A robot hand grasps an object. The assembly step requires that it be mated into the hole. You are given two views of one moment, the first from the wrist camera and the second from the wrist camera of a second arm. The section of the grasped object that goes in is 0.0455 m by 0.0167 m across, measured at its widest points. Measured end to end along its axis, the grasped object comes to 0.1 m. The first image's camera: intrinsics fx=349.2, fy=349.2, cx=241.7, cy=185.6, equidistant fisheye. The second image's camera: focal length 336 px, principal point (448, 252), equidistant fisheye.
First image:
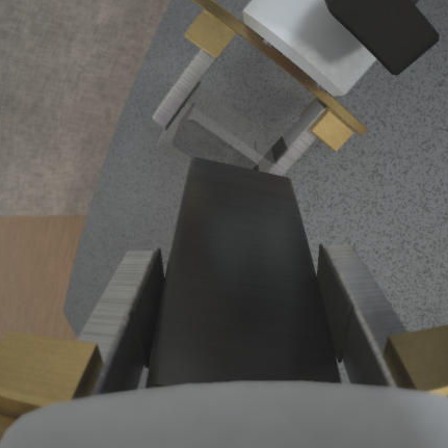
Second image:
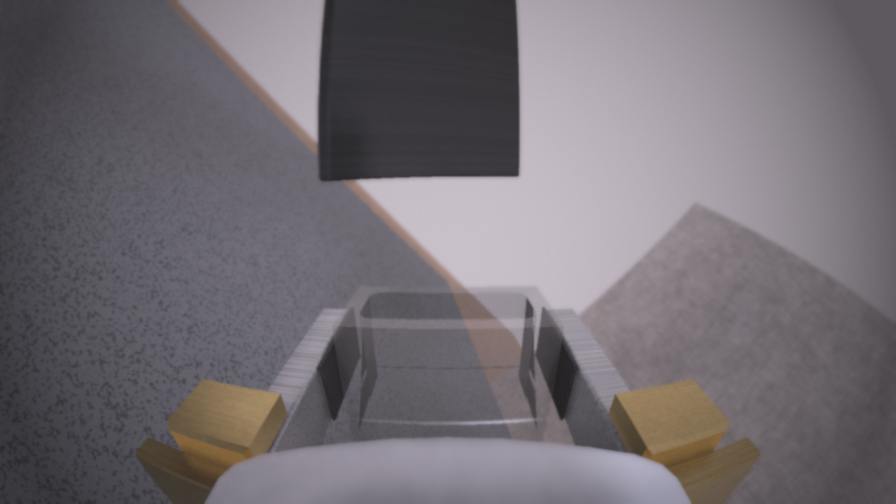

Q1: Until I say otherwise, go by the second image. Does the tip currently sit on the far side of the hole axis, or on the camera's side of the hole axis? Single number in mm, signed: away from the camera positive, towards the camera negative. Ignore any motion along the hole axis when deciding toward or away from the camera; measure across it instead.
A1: -10.0

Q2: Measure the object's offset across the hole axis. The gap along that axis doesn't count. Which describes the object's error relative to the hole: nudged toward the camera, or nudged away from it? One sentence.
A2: It's nudged toward the camera.

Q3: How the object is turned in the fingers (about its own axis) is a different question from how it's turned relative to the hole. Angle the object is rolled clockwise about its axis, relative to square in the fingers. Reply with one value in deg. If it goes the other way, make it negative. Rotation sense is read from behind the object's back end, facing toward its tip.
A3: 16

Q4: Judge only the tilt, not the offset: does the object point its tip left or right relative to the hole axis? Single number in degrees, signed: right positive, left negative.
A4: 0

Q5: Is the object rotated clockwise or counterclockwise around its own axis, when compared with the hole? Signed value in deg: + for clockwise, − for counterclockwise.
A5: -24
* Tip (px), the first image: (238, 183)
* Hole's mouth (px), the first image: (216, 155)
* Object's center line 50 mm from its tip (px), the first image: (240, 263)
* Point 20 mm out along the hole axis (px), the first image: (214, 173)
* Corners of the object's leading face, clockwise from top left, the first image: (191, 155), (293, 178), (281, 208), (184, 188)
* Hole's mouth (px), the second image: (448, 305)
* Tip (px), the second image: (420, 176)
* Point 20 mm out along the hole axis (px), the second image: (448, 235)
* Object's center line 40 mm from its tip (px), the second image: (421, 14)
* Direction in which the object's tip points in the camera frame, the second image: [0.00, 0.97, 0.25]
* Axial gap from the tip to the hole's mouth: 35.8 mm
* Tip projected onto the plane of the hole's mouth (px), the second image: (423, 320)
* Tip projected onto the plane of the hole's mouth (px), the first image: (237, 148)

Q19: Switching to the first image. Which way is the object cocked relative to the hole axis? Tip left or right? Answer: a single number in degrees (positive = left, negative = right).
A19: 0

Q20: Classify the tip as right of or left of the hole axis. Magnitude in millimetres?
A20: Right, 11.1 mm
